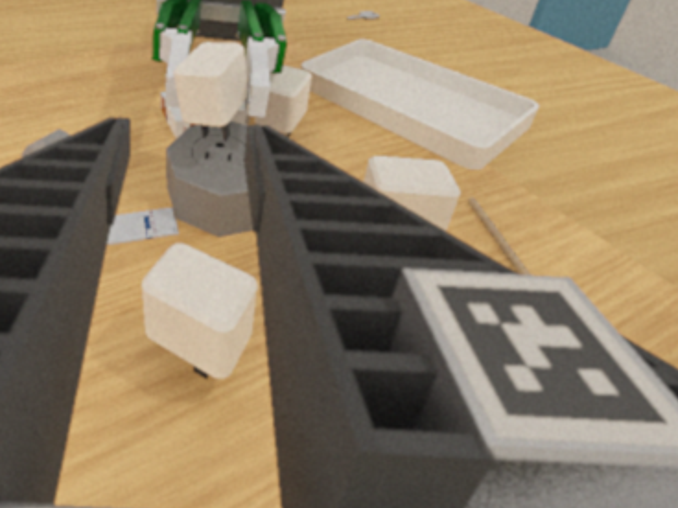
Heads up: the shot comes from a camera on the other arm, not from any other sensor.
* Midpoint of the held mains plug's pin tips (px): [220, 132]
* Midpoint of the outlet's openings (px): [219, 151]
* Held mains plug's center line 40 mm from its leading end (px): [210, 67]
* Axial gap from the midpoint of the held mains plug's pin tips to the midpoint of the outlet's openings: 13.1 mm
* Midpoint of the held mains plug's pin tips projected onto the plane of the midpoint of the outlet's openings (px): [219, 151]
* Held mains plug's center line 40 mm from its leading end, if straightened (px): [223, 68]
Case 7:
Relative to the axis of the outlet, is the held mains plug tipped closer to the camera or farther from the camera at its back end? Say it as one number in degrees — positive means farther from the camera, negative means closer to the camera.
2
